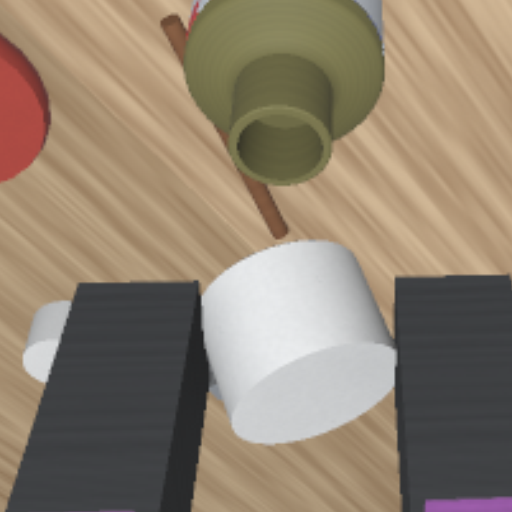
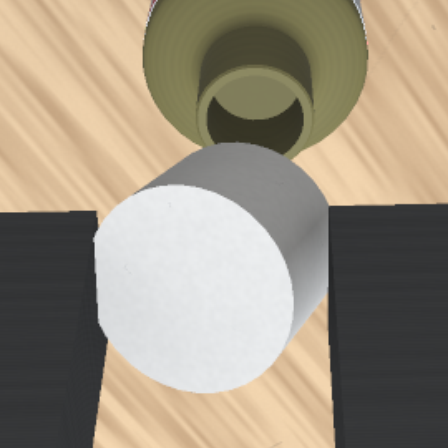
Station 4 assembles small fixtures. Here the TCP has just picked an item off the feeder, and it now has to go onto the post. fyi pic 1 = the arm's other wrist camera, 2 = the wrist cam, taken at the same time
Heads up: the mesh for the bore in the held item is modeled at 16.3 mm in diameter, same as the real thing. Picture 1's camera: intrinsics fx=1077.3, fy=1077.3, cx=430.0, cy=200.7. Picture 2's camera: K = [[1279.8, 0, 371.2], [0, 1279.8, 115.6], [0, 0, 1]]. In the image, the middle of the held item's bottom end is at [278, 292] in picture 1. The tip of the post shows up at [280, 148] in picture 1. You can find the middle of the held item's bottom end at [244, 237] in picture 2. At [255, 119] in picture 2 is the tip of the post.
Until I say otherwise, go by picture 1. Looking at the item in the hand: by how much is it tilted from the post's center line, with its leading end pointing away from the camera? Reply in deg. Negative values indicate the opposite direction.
-9.1

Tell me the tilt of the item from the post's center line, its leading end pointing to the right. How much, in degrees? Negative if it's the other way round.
-20.6

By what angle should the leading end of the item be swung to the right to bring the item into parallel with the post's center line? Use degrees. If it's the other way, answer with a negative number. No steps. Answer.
20.6

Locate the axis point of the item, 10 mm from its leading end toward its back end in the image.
[305, 360]

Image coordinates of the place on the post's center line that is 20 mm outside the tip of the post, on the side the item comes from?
[274, 247]

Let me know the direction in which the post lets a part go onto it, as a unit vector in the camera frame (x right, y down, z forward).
[-0.06, -0.67, 0.74]

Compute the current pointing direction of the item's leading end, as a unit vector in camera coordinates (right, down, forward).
[-0.39, -0.75, 0.54]

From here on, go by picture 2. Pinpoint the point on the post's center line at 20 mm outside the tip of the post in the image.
[253, 200]

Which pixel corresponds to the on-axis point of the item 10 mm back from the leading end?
[208, 272]

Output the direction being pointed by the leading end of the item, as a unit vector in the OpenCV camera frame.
[0.26, -0.25, 0.93]

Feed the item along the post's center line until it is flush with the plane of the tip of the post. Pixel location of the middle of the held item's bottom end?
[247, 119]

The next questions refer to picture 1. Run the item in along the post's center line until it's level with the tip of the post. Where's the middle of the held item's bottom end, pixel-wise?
[286, 148]
